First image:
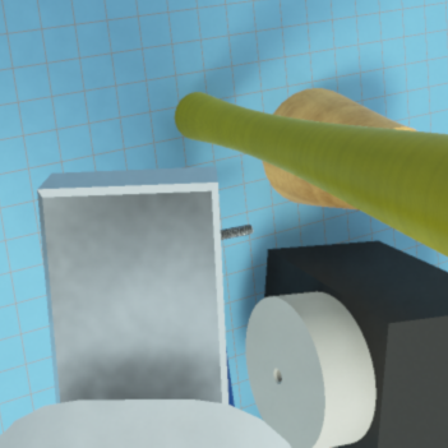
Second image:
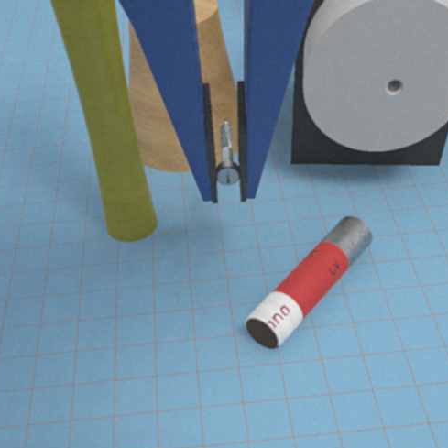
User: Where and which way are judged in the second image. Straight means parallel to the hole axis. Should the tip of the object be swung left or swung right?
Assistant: It should be swung right.
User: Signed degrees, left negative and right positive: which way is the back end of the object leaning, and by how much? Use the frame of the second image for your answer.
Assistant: +7°
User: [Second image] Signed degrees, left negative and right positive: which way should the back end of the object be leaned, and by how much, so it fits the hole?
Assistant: -7°
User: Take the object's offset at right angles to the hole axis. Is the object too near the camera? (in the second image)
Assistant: No
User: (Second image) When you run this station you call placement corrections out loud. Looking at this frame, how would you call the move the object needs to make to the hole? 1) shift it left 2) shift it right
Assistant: 2
